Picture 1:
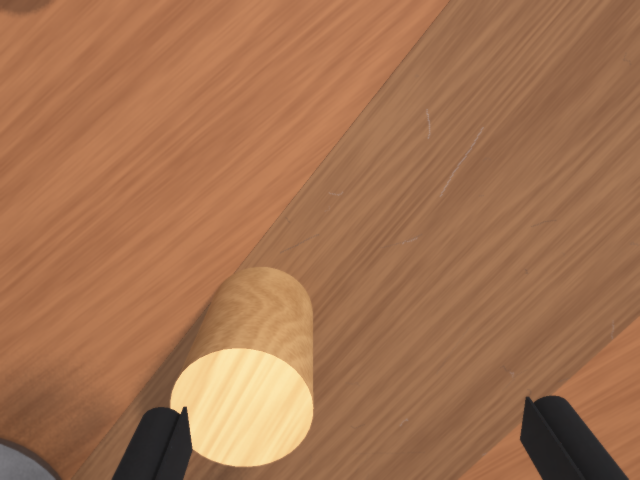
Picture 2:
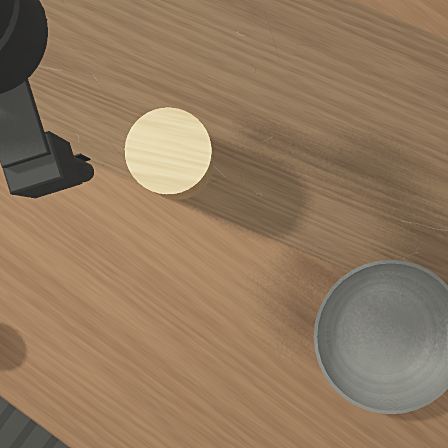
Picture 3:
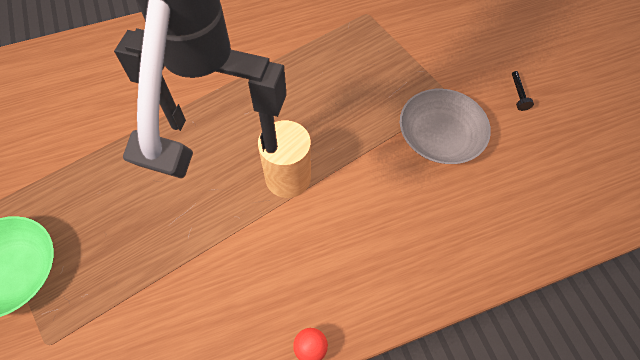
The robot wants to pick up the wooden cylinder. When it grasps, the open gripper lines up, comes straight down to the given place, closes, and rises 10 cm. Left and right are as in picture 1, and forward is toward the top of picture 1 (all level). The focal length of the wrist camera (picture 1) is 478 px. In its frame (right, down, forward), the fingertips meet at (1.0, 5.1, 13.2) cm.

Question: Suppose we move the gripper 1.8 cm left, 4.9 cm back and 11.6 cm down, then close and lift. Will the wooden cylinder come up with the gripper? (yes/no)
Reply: no

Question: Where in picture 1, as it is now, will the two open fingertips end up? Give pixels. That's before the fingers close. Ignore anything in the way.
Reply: (217, 353) and (387, 348)

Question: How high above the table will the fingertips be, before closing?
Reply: 5.0 cm
